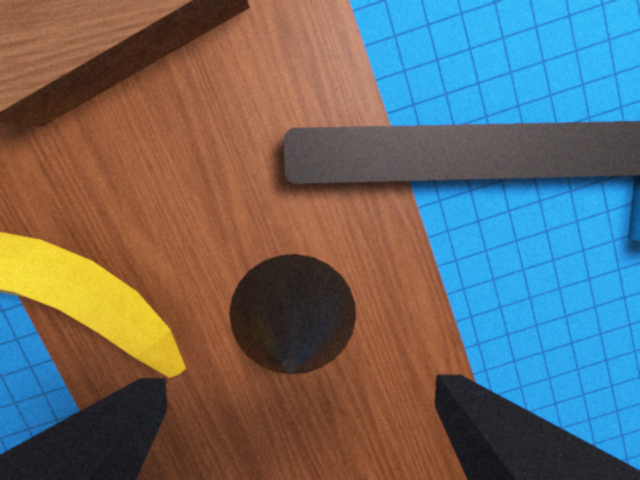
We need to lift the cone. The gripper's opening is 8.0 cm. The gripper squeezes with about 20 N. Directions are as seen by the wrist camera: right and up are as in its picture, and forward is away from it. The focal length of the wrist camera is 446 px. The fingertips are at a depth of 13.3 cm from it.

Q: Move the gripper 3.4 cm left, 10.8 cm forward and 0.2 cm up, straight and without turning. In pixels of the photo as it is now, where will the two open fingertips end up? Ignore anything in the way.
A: (172, 320) and (321, 319)

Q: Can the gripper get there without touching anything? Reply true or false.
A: false
